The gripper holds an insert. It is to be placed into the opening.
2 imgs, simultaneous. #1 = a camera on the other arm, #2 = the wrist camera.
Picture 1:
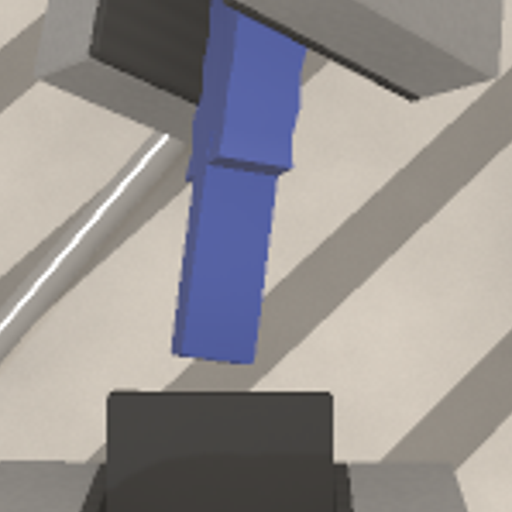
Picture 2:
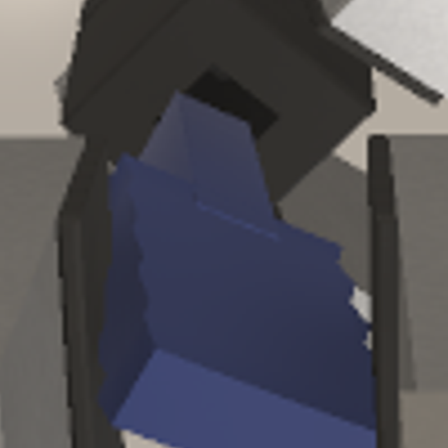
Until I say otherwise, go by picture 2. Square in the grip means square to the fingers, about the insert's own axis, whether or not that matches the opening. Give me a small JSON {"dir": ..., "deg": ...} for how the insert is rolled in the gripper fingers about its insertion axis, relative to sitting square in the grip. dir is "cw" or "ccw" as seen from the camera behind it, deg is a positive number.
{"dir": "cw", "deg": 30}

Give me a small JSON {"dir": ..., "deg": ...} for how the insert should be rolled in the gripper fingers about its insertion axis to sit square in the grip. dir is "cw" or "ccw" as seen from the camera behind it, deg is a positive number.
{"dir": "ccw", "deg": 30}

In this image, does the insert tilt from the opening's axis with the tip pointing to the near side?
No

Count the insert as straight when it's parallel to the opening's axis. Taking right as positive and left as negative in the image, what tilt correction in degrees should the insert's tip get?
6°

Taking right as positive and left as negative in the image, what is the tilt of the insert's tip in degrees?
-6°

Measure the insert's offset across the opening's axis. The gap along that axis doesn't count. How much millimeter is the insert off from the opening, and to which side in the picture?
1.8 mm to the left

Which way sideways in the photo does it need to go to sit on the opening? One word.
right

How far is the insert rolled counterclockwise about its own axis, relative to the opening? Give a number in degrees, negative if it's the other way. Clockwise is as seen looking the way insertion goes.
+14

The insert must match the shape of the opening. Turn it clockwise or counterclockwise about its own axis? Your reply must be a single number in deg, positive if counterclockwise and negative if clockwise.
-14
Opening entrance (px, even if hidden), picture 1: [224, 395]
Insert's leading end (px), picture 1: [211, 360]
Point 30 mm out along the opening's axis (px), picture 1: [226, 60]
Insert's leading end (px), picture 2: [193, 139]
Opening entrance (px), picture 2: [217, 119]
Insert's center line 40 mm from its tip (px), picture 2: [252, 418]
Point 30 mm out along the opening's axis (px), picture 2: [209, 333]
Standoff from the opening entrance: 3.2 mm
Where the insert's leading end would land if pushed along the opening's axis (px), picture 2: [194, 119]
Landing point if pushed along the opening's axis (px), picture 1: [211, 396]
